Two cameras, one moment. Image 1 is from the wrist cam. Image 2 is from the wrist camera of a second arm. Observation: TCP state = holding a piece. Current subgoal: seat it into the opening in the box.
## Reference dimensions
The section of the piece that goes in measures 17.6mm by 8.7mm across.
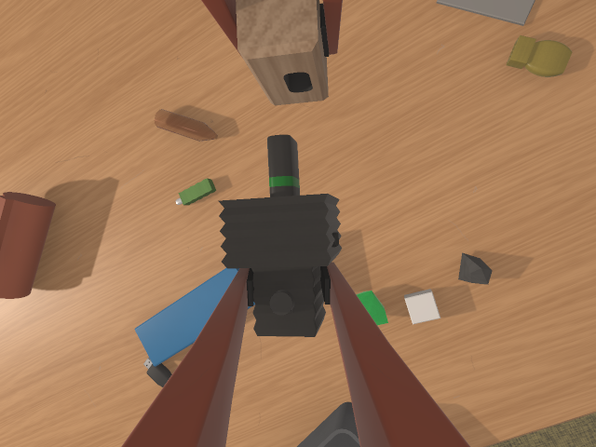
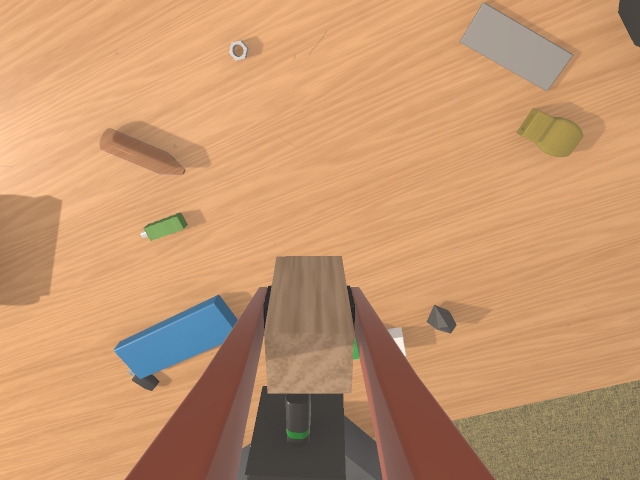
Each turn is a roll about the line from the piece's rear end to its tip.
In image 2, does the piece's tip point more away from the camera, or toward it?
Toward
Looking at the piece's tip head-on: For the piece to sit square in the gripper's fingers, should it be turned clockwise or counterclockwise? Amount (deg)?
Counterclockwise, 13 degrees
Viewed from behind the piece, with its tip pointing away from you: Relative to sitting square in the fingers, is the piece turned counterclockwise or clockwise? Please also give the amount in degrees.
Counterclockwise, 13 degrees
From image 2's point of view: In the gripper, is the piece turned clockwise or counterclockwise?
Clockwise
